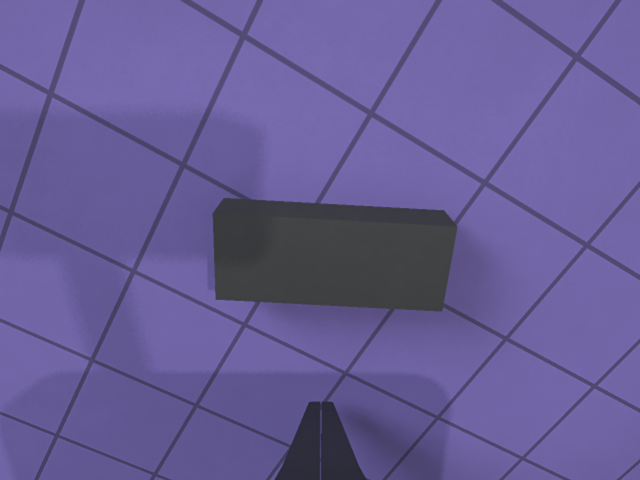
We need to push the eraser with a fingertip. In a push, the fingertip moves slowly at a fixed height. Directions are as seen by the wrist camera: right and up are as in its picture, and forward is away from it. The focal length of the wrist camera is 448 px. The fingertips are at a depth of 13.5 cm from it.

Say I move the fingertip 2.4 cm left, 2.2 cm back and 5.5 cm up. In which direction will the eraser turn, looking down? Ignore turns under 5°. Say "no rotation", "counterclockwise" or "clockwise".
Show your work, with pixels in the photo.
The push goes from (321, 405) to (227, 218).
In the photo, it goes mostly up.
The center of mass is at (331, 254).
The push's line passes left of the center of mass.
Pushing up, left of the center of mass, turns it clockwise.
Answer: clockwise
